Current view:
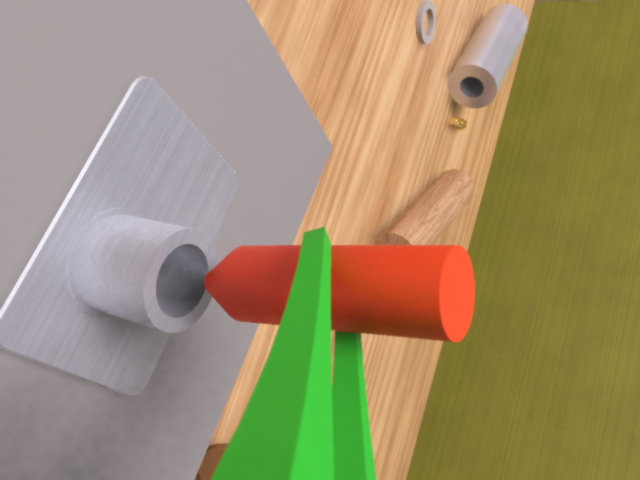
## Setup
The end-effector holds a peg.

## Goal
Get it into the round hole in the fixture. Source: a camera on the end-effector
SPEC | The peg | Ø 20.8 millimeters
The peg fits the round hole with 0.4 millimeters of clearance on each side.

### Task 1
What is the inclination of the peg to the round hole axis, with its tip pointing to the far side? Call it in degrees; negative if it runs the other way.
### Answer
7
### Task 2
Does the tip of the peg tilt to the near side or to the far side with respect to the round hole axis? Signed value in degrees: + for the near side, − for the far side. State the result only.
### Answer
-7
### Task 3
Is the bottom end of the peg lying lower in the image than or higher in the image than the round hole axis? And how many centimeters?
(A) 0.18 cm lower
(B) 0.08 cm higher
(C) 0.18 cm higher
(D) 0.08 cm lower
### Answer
C
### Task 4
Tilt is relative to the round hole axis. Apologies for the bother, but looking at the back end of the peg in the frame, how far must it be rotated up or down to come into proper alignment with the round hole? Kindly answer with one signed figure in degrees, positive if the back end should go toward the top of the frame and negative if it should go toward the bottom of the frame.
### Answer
-8°
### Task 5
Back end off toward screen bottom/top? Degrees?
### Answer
Toward screen top, 8°
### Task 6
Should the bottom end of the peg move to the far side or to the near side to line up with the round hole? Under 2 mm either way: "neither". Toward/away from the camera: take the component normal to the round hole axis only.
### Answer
Near side
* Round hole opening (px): [183, 280]
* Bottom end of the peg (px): [212, 281]
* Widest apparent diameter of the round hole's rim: 76 px
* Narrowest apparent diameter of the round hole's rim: 50 px
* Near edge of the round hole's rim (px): [158, 274]
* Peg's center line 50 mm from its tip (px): [365, 289]
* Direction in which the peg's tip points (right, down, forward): [-0.83, 0.01, 0.56]
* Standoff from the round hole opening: 0.78 cm
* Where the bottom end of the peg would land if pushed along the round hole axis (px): [191, 276]
